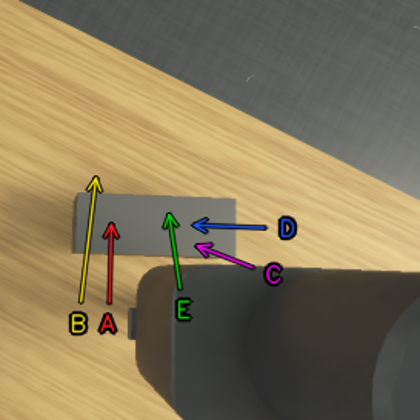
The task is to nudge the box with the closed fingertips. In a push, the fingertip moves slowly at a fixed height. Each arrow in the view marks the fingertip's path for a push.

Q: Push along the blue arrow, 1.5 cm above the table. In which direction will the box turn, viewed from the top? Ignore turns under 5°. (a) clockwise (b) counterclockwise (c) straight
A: c
